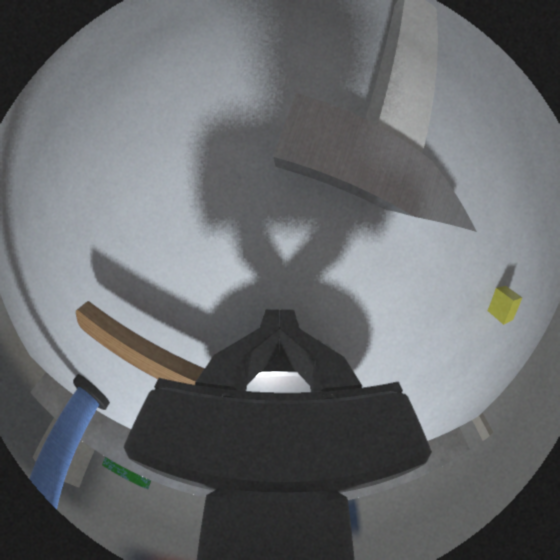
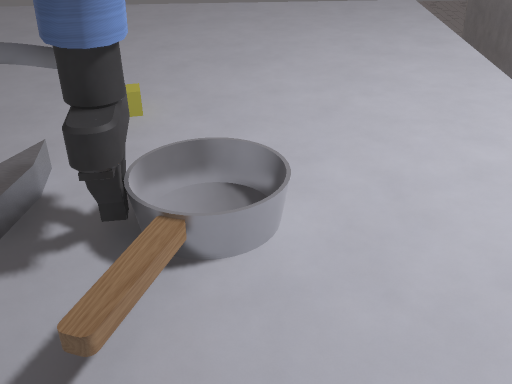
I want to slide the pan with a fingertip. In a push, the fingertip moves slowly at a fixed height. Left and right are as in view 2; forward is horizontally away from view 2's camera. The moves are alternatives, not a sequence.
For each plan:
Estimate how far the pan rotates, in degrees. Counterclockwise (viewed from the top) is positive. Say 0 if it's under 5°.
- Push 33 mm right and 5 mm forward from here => 0
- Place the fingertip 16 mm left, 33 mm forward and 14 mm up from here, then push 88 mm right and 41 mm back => 20
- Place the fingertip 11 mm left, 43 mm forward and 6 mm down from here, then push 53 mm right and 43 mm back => 26
